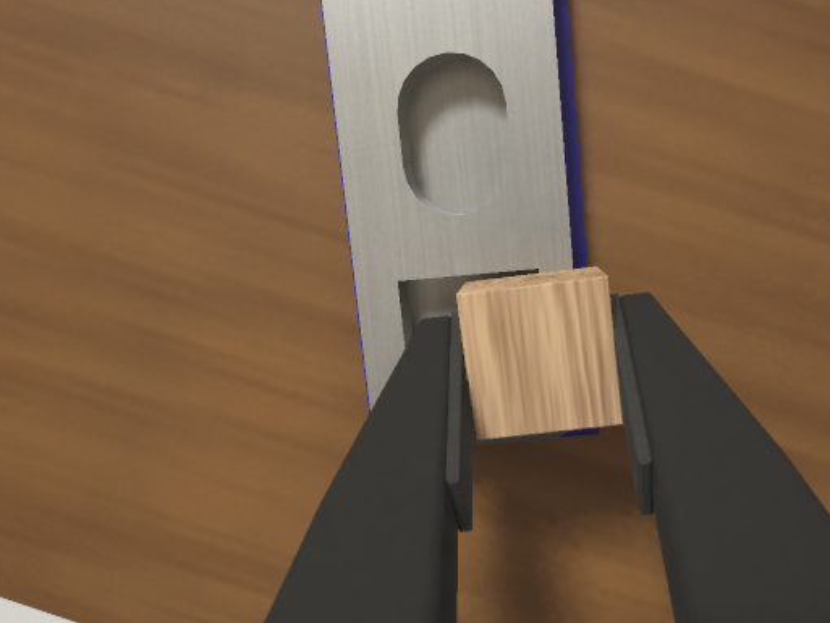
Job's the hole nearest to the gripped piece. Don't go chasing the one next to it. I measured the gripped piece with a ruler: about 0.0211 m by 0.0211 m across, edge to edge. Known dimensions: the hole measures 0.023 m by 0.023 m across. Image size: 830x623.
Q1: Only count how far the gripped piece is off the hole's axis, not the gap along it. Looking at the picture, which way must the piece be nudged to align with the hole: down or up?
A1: Down
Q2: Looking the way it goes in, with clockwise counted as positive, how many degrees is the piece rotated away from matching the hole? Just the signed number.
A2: -1.8
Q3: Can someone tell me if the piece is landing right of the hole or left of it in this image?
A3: It's landing right of it.
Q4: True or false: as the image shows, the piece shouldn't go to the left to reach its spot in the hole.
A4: False
